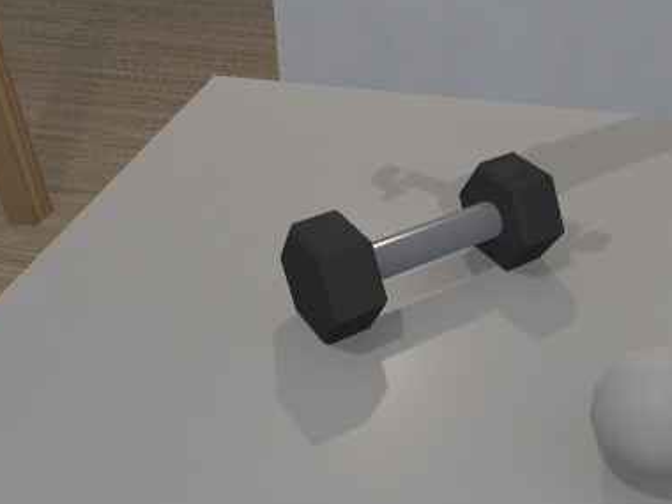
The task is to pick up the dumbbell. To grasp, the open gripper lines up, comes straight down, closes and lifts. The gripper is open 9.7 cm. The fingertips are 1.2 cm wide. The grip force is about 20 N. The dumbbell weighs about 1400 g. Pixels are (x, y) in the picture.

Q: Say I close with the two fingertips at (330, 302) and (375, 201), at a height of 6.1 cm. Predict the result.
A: It slips out of the fingers as they lift.
